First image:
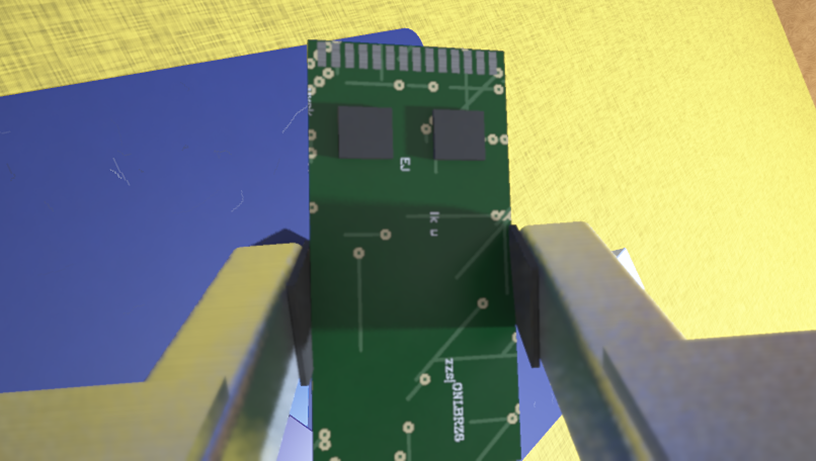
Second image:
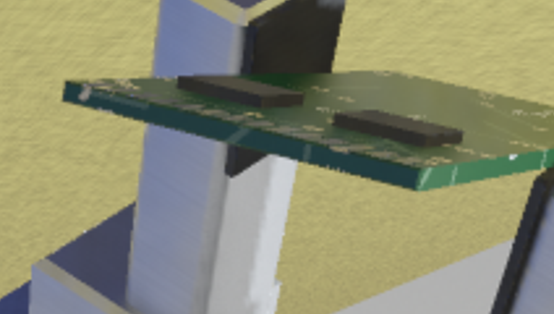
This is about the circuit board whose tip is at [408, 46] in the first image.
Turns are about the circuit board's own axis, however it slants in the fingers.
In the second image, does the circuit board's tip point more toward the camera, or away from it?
Toward

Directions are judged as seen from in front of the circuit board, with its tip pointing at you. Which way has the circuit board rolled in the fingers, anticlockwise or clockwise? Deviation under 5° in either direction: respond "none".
Anticlockwise

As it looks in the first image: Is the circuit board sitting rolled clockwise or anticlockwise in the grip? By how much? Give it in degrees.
14° clockwise

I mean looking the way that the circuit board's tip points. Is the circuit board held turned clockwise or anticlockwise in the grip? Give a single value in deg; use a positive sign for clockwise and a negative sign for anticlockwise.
+14

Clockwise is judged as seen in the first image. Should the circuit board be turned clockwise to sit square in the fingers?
No
